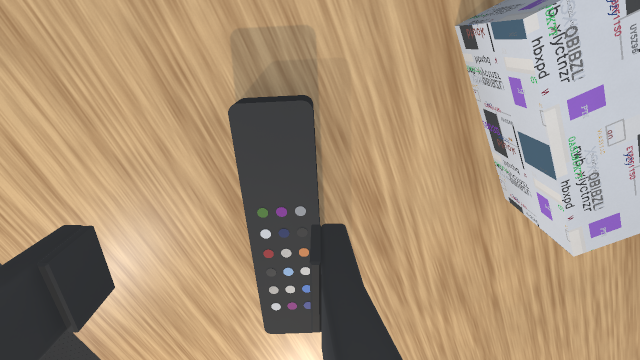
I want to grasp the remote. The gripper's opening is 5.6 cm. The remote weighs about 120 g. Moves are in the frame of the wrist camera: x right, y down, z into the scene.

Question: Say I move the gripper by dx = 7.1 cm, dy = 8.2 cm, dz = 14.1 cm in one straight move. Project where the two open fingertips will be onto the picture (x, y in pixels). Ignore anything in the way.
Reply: (337, 321) and (414, 321)

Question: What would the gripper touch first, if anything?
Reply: Nothing

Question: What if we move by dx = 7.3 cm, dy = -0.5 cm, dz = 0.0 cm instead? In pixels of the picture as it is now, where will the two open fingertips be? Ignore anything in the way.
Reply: (373, 239) and (578, 238)

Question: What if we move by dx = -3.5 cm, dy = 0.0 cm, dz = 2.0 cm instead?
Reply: (43, 242) and (209, 241)

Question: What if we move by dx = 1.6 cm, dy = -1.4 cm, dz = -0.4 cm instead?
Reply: (156, 205) and (371, 204)

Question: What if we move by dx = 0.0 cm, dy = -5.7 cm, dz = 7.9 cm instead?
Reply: (209, 110) and (315, 110)

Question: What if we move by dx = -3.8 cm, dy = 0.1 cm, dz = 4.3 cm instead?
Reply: (84, 232) and (221, 232)
